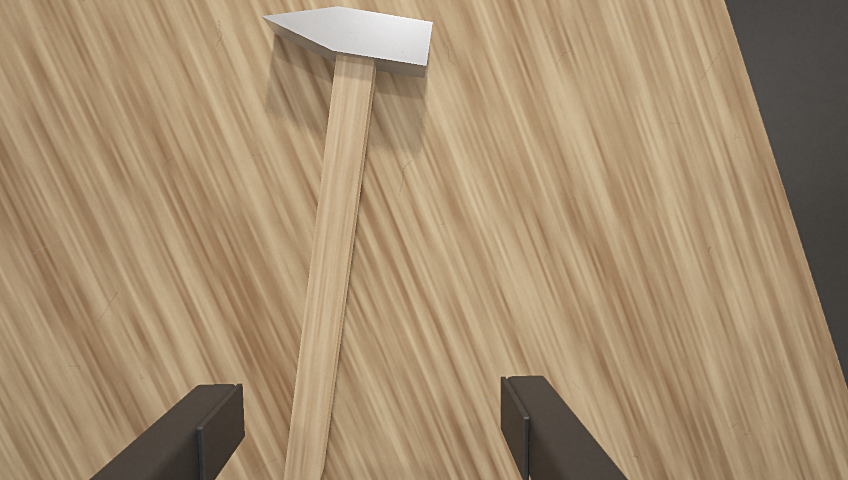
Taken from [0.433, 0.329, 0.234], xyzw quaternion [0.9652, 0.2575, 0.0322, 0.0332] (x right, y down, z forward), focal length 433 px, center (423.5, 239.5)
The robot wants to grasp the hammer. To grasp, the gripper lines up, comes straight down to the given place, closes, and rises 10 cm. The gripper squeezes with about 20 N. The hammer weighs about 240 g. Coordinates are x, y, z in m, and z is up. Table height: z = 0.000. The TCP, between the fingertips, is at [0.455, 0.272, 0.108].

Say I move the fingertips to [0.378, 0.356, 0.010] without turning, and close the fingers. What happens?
It's held firmly, and lifts cleanly.

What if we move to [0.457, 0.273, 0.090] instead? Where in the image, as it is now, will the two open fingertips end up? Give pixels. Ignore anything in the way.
[268, 384] and [494, 378]

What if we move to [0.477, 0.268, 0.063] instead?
[327, 392] and [516, 387]

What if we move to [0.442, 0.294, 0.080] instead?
[267, 304] and [481, 300]

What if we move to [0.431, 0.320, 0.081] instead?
[276, 226] and [494, 224]

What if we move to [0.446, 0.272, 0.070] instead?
[258, 351] and [458, 346]

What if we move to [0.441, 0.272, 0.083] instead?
[233, 358] and [451, 352]

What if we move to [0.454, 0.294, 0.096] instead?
[286, 333] and [522, 328]

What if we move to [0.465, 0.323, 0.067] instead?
[367, 261] and [563, 258]
